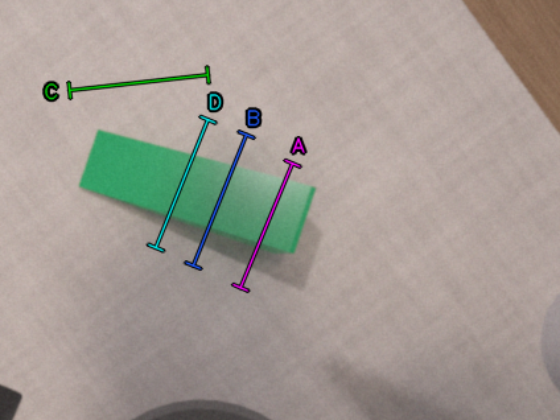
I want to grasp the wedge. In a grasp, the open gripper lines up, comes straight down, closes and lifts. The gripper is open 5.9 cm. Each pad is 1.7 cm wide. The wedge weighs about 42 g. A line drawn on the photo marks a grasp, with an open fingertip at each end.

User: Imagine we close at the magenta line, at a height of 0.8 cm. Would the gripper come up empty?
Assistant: No.
